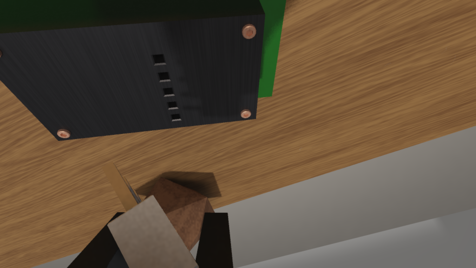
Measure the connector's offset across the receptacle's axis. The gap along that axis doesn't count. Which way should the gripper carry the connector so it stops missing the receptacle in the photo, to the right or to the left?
It should carry it to the right.
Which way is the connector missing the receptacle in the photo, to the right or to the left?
It's missing it to the left.
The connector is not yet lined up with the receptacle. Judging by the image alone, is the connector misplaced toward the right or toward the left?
Toward the left
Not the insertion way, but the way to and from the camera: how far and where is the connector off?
5.7 mm too close to the camera
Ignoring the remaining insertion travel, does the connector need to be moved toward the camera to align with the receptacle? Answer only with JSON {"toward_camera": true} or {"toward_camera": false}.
{"toward_camera": false}
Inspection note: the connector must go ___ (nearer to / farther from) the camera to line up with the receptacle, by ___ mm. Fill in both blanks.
Farther from, 5.7 mm
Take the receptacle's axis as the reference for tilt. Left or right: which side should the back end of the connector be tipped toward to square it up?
Left
